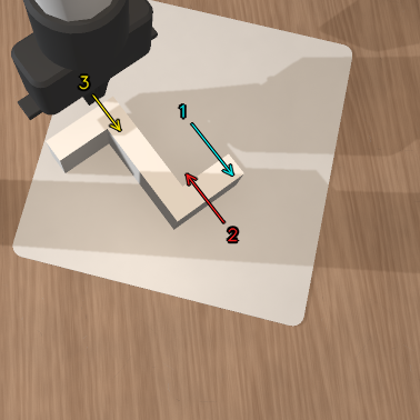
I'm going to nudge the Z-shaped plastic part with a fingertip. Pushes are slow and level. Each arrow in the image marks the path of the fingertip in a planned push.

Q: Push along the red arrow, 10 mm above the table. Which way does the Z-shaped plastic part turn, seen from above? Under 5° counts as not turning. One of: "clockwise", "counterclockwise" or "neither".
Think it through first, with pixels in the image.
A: The push goes from (223, 222) to (186, 174).
In the image, it goes mostly up.
The center of mass is at (144, 164).
The push's line passes right of the center of mass.
Pushing up, right of the center of mass, turns it counterclockwise.
Answer: counterclockwise
